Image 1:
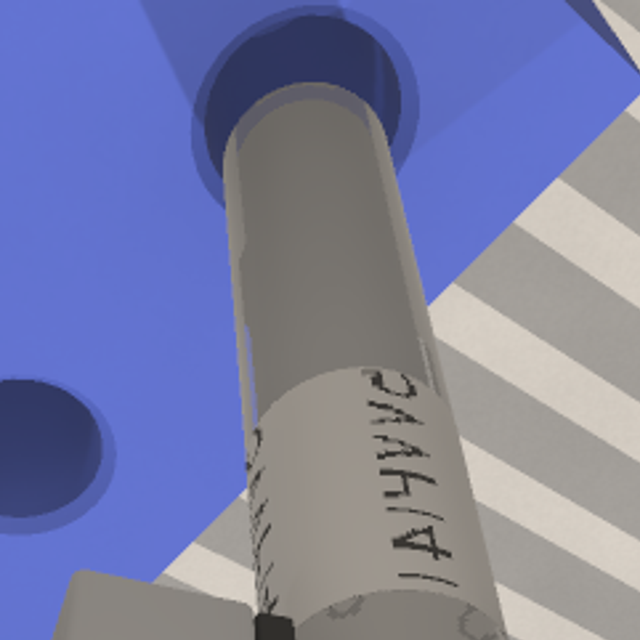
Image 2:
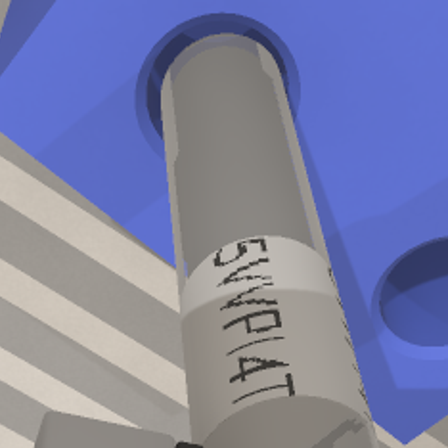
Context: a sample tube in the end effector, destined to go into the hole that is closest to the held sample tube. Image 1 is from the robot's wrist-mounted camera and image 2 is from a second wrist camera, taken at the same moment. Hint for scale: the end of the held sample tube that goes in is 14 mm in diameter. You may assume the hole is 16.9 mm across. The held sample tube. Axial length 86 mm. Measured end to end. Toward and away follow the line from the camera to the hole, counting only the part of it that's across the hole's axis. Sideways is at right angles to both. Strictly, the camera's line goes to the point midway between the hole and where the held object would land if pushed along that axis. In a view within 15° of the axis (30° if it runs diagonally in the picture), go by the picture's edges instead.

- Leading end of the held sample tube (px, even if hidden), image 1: (304, 160)
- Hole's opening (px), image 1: (304, 125)
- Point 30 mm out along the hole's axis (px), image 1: (366, 318)
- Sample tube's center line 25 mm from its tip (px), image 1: (329, 318)
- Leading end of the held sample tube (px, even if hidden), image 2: (220, 92)
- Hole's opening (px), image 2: (216, 99)
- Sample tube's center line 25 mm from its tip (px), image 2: (240, 204)
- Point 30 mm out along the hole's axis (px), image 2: (217, 232)
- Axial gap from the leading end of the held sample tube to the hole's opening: 2.3 mm
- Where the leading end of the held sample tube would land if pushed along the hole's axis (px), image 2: (220, 83)
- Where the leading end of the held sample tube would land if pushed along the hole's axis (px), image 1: (300, 147)
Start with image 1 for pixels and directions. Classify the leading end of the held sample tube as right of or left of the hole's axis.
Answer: Left
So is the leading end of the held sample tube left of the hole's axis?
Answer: Yes
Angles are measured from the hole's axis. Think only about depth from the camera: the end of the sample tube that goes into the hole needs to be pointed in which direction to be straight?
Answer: Toward the camera
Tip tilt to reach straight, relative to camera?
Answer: 2° toward the camera.
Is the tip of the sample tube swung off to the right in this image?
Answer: Yes.
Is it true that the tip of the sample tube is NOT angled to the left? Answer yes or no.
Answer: yes
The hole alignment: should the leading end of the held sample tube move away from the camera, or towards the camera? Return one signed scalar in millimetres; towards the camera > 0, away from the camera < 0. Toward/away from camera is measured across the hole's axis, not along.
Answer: 1.7
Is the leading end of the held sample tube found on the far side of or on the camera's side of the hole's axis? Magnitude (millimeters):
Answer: 1.7 mm to the far side
